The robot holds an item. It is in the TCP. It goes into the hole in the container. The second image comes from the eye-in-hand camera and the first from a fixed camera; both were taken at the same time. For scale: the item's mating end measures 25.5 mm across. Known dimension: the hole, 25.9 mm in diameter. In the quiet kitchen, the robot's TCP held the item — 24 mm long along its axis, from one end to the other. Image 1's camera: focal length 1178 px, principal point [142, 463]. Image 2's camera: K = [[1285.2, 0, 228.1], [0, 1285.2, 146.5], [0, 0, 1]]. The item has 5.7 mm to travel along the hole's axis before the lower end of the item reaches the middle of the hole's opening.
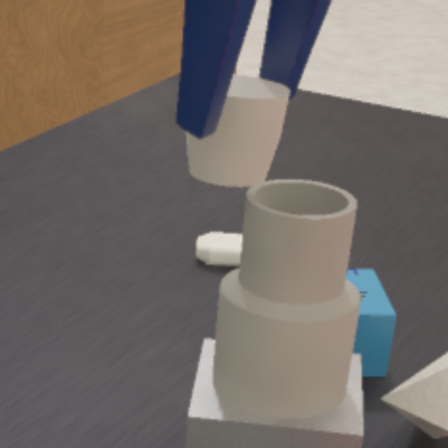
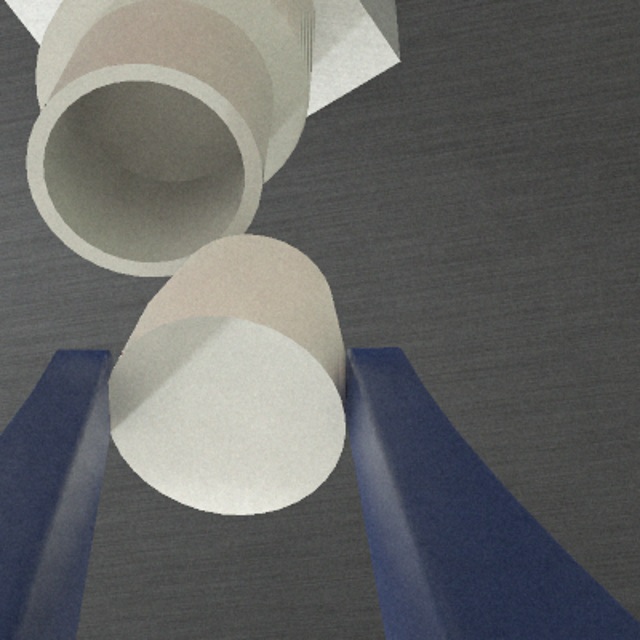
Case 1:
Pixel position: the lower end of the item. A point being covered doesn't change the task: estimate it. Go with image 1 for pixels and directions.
[227, 175]

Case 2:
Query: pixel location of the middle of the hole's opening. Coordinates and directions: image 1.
[301, 198]

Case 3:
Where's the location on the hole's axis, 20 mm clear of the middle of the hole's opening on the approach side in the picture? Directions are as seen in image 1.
[310, 125]

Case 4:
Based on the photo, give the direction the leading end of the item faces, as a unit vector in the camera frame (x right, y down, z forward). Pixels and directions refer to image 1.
[-0.09, 0.86, 0.50]

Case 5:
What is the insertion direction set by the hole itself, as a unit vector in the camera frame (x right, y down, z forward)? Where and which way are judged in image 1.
[-0.04, 0.84, 0.54]

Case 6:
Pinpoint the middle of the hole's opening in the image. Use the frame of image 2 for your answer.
[143, 174]

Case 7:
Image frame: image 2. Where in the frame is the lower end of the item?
[253, 305]

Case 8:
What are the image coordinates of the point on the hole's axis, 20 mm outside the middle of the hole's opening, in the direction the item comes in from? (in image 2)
[117, 253]

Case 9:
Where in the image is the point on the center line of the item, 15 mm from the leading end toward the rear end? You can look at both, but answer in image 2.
[235, 373]

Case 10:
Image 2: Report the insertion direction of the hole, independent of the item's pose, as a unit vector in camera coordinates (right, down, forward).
[0.09, -0.43, 0.90]

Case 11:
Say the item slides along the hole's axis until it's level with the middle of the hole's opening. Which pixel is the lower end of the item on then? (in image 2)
[256, 282]

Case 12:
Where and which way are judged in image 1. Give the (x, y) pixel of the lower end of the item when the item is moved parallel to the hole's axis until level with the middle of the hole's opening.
[225, 195]

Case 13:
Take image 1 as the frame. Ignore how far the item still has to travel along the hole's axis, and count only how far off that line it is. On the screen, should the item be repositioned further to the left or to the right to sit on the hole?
It should be repositioned further to the right.

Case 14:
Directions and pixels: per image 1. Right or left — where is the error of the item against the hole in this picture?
Left

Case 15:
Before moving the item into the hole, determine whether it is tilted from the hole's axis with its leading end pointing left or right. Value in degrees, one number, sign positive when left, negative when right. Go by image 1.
+2

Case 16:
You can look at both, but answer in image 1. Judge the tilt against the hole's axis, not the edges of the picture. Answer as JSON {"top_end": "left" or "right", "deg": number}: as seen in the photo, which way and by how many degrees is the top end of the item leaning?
{"top_end": "right", "deg": 2}

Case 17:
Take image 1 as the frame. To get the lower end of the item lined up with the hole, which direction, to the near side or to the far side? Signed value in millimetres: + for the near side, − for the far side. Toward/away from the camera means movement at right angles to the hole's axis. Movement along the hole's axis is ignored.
-3

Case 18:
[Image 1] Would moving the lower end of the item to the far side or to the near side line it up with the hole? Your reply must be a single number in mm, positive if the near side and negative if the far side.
-3

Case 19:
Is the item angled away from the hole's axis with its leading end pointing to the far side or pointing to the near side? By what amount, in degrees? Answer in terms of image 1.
Near side, 3°

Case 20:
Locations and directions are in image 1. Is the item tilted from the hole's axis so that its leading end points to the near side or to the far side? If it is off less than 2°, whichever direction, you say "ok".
Near side
